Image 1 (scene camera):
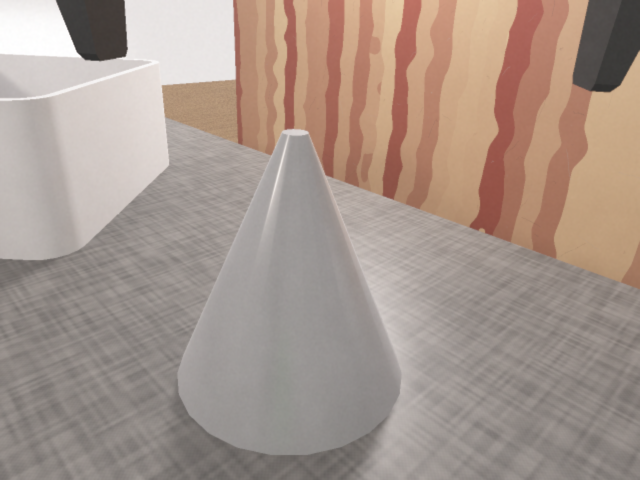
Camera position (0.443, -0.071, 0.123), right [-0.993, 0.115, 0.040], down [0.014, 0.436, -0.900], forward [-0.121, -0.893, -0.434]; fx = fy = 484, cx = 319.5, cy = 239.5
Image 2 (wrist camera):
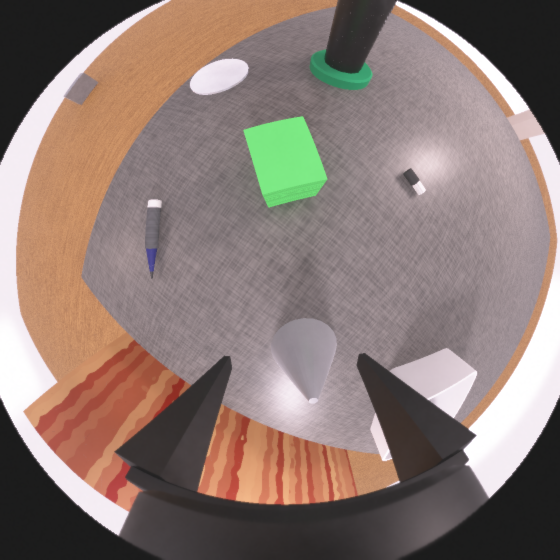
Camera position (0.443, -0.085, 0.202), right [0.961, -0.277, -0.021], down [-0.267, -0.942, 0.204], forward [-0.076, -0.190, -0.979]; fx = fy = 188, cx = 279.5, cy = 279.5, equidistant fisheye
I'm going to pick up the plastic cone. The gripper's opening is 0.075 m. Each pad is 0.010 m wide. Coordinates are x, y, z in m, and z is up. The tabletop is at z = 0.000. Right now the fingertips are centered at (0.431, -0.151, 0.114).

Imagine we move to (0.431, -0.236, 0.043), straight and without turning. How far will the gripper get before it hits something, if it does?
All the way

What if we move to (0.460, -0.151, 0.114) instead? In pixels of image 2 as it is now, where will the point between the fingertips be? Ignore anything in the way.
(345, 349)

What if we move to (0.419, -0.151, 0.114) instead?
(275, 367)

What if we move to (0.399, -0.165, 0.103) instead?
(254, 377)

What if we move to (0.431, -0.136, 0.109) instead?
(288, 337)
